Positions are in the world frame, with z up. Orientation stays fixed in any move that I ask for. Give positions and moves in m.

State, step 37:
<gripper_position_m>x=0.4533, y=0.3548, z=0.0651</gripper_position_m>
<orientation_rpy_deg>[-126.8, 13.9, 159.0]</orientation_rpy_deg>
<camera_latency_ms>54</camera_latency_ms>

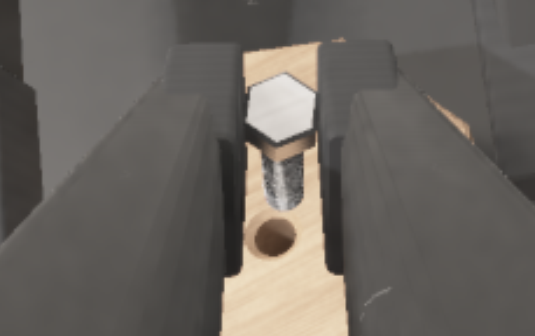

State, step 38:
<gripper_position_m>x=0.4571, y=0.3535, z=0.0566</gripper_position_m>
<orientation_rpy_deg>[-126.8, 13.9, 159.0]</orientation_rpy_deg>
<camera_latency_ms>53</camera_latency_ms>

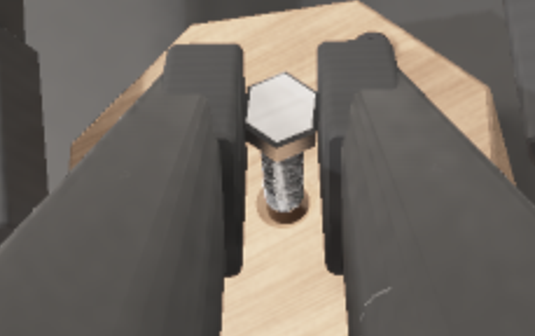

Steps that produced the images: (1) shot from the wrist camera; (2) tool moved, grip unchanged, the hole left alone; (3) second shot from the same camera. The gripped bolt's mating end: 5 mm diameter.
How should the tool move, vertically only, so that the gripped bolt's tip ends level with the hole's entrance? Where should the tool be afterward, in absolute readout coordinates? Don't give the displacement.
x=0.4571, y=0.3535, z=0.0480
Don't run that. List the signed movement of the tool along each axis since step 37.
x=0.0038, y=-0.0013, z=-0.0085
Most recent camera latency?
53 ms
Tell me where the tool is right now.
x=0.4571, y=0.3535, z=0.0566
